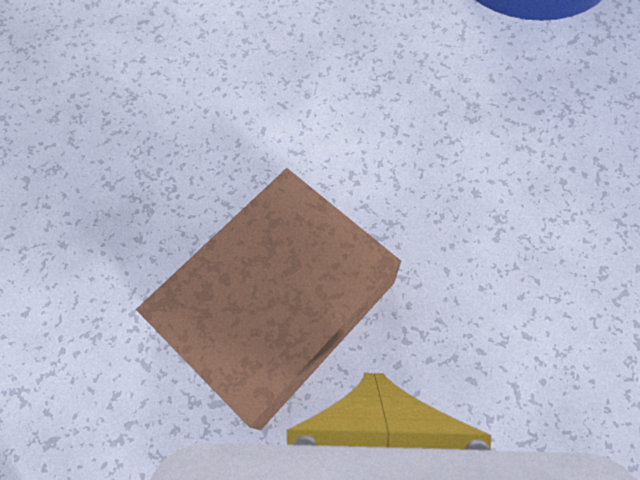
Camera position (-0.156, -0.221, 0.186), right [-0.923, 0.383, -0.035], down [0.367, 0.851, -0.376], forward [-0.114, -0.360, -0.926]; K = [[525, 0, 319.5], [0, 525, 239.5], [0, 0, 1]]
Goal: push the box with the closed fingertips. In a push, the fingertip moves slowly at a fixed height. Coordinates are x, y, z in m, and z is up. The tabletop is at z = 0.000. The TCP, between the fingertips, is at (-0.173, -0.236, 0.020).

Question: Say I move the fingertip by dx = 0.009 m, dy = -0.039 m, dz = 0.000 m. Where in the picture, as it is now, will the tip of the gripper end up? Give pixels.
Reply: (297, 280)

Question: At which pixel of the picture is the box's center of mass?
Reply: (274, 295)

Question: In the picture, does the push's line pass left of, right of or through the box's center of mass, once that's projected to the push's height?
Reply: Right of it

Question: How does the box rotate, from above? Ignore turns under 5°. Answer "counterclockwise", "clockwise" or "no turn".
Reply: counterclockwise

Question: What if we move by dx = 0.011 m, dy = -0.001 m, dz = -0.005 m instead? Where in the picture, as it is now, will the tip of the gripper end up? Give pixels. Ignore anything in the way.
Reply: (339, 394)

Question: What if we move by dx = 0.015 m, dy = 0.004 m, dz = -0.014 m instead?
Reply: (332, 417)
